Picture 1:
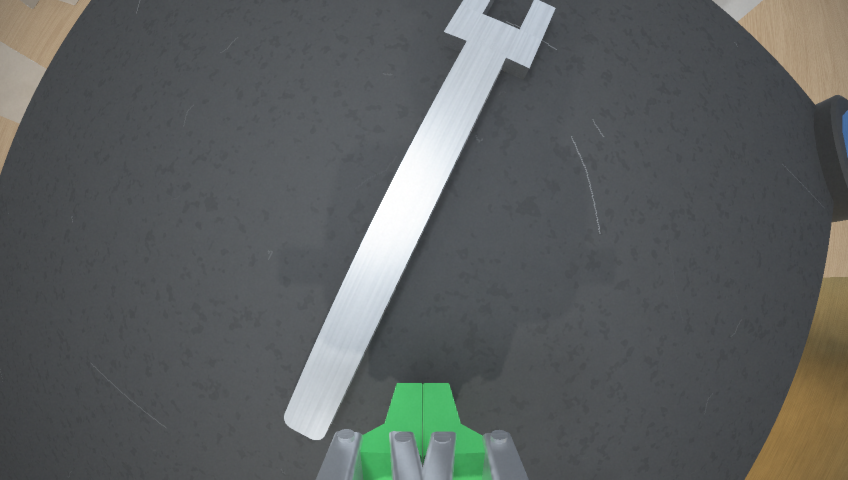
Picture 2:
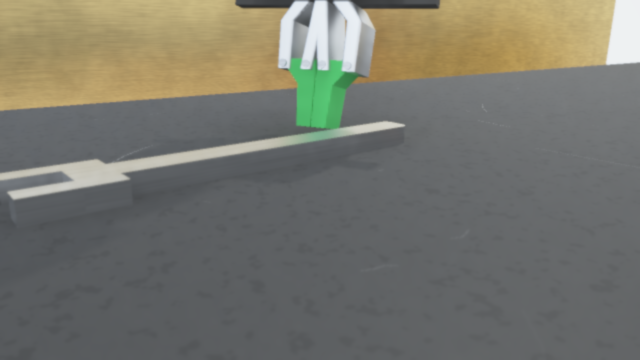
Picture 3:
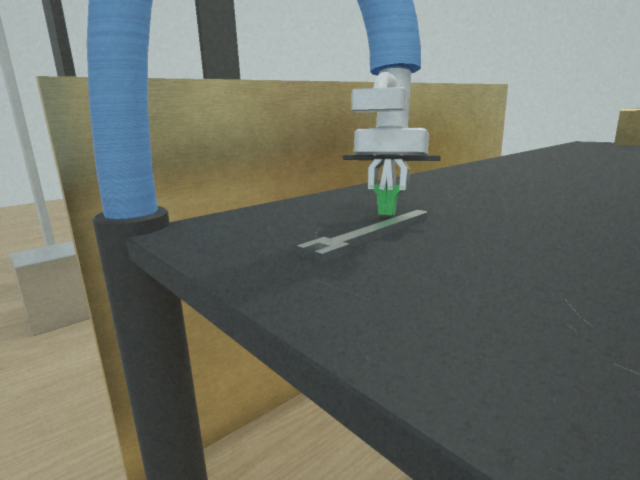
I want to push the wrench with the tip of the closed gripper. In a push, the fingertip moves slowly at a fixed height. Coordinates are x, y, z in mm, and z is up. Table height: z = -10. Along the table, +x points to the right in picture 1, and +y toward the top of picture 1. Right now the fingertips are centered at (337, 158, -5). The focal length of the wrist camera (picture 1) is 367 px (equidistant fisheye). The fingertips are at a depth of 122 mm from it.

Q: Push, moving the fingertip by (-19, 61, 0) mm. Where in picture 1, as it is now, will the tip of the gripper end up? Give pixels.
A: (369, 238)

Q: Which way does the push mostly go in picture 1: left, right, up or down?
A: up

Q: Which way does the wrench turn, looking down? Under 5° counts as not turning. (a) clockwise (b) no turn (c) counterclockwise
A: a

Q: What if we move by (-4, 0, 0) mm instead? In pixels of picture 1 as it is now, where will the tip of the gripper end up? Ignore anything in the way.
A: (411, 408)
